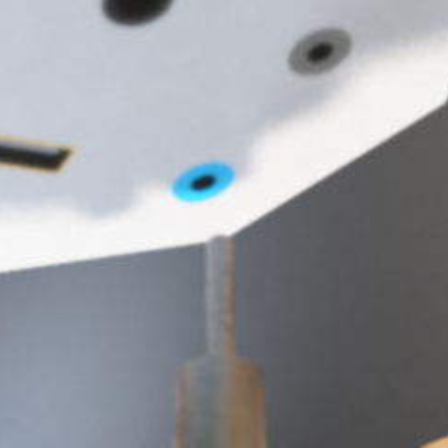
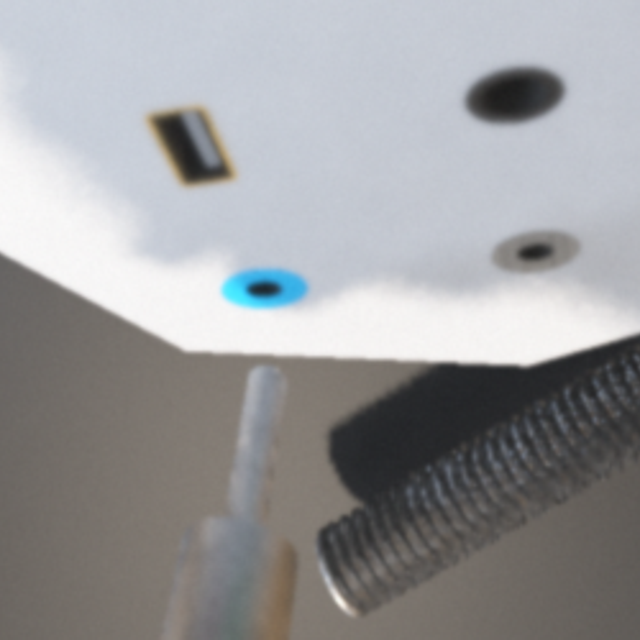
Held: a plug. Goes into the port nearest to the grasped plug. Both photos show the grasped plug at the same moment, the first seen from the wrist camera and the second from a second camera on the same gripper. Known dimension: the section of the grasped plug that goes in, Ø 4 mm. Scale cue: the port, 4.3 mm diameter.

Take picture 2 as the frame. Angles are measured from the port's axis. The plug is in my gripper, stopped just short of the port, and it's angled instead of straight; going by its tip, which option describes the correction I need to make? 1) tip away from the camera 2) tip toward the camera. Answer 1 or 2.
2
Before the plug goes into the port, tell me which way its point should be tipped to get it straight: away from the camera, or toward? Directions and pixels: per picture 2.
Toward
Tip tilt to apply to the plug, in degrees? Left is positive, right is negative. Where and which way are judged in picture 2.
+11°
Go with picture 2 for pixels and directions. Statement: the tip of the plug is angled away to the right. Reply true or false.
true
